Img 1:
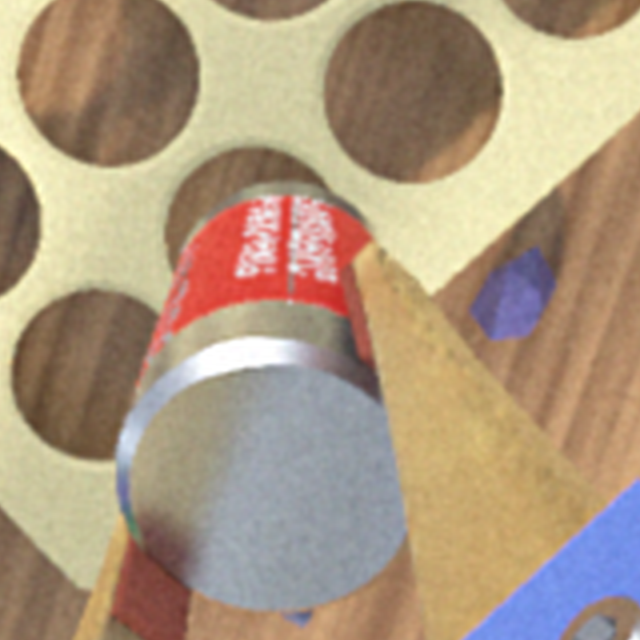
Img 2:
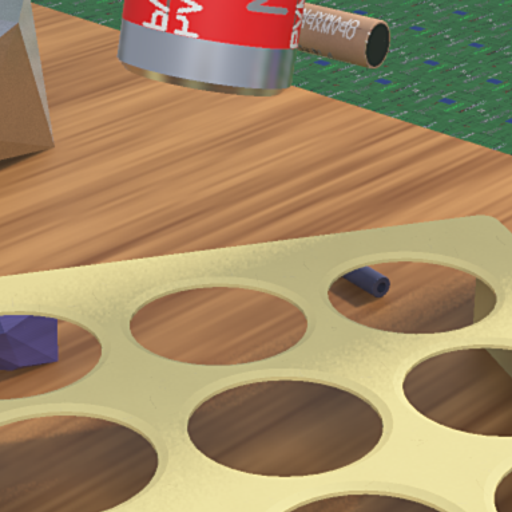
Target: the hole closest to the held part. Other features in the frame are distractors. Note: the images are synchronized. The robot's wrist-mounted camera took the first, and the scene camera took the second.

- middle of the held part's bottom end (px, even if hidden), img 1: (285, 283)
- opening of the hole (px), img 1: (254, 237)
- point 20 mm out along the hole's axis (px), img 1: (254, 242)
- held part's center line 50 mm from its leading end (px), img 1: (277, 413)
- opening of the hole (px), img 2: (219, 319)
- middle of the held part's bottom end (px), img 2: (203, 79)
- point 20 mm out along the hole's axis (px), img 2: (218, 239)
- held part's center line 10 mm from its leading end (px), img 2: (210, 33)
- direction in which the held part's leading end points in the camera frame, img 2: [-0.18, 0.96, 0.23]
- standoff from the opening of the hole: 55 mm
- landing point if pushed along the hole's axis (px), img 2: (206, 305)
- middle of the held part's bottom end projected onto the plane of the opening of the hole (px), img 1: (278, 258)
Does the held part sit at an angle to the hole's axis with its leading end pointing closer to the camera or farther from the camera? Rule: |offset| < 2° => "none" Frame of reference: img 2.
closer
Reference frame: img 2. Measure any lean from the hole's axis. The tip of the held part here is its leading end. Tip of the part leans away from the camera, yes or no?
No
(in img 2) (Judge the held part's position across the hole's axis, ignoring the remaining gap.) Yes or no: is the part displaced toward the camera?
No
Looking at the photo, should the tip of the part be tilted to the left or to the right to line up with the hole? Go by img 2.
To the right.
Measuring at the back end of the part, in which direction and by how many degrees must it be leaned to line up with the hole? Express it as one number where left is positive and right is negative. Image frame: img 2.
+9°
